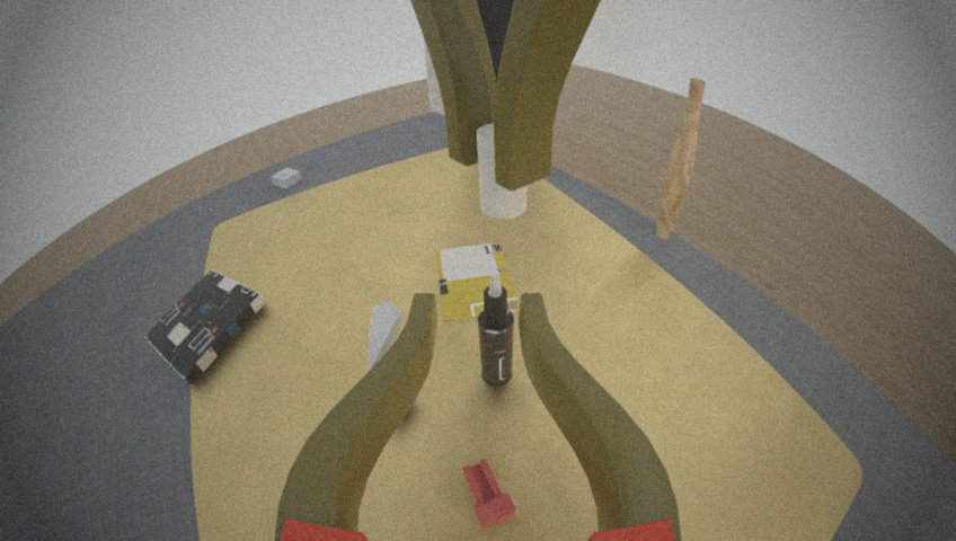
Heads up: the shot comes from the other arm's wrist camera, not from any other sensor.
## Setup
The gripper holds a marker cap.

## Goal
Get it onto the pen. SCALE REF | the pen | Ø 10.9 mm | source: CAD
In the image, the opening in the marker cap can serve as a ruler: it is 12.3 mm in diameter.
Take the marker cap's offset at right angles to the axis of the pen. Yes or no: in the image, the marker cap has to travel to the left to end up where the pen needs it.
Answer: Yes
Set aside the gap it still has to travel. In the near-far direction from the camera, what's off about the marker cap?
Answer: It's too far from the camera.
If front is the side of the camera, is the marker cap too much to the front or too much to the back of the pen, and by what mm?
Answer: Too much to the back, 2.4 mm.
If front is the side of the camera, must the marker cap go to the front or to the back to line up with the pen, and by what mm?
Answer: To the front, 2.4 mm.
